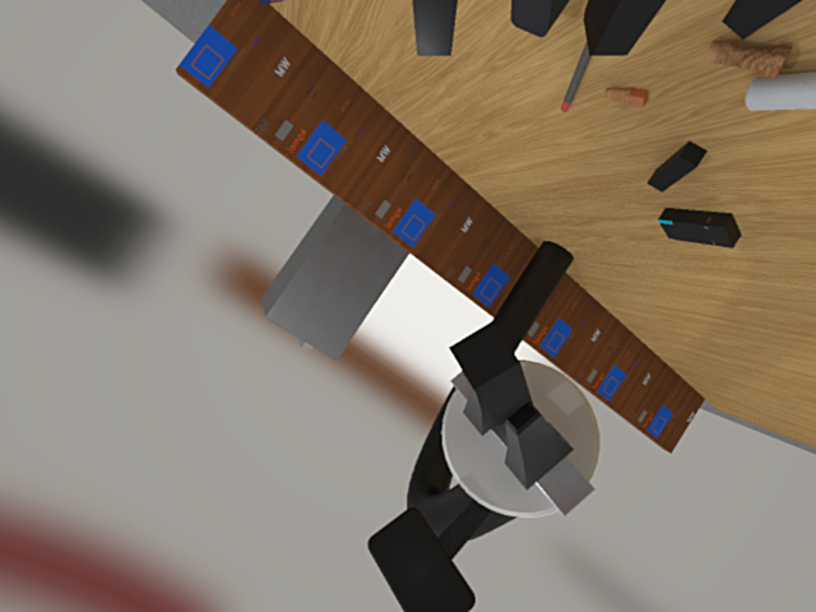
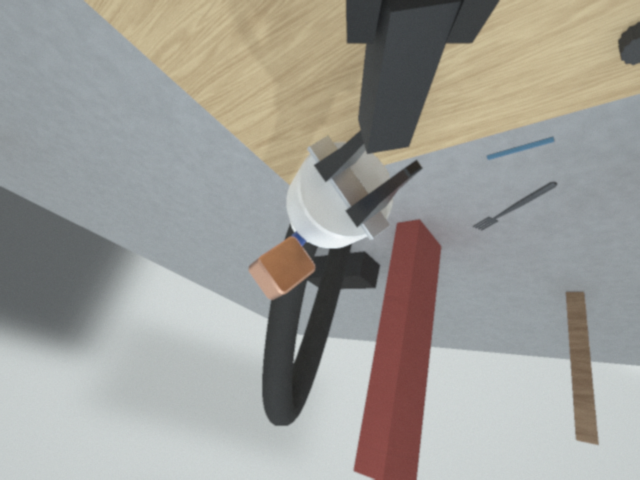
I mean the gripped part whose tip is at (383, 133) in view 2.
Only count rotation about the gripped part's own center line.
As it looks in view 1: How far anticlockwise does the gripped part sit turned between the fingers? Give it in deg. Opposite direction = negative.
-10

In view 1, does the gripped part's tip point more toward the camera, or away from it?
Toward
